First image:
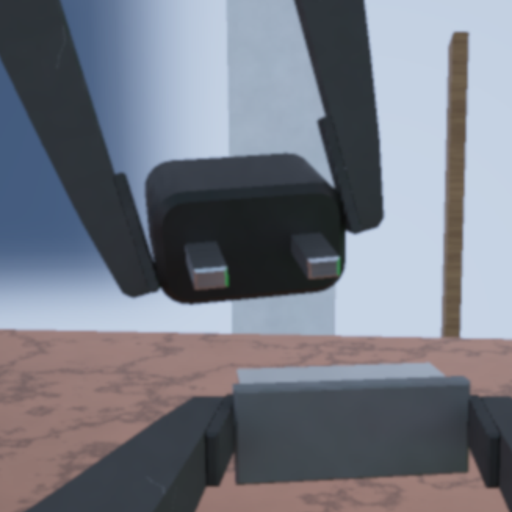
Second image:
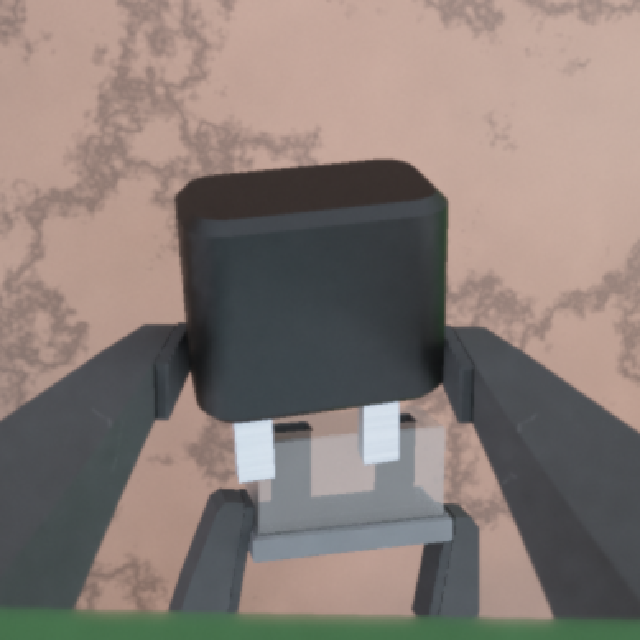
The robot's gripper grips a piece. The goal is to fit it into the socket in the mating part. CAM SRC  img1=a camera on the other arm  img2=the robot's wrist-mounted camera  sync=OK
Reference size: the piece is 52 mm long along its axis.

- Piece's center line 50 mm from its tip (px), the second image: [308, 196]
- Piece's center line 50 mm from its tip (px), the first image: [232, 207]
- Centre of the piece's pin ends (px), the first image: [268, 273]
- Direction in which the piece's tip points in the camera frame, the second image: [0.04, 0.92, 0.38]
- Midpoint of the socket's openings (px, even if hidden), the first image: [334, 399]
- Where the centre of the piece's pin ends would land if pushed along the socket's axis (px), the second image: [317, 475]
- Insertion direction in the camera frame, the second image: [0.00, 0.99, 0.16]
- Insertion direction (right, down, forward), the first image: [0.16, 0.17, -0.97]
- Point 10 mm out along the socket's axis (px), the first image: [327, 387]
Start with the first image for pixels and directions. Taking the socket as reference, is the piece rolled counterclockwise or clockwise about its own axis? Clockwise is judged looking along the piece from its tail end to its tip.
Clockwise
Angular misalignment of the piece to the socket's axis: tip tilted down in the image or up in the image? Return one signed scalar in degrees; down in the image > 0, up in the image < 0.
12
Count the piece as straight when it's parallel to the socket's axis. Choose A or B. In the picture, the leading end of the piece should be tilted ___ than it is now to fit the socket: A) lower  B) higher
B
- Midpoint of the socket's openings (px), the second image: [344, 422]
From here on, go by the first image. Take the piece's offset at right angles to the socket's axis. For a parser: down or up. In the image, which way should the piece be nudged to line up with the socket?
down
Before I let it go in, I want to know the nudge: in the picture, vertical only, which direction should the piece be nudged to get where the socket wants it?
Down
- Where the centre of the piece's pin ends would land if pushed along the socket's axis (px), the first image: [269, 274]
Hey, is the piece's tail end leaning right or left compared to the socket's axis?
Left
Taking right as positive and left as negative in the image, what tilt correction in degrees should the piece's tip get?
-5°
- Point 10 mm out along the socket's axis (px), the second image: [344, 374]
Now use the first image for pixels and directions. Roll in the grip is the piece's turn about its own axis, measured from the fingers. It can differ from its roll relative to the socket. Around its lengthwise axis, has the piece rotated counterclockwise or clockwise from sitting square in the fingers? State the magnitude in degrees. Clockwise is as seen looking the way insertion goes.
Counterclockwise, 12°
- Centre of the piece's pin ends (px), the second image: [317, 466]
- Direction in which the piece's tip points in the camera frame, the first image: [0.25, 0.37, -0.89]
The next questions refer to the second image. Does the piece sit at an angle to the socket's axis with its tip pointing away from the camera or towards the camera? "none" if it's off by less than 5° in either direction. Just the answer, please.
Away
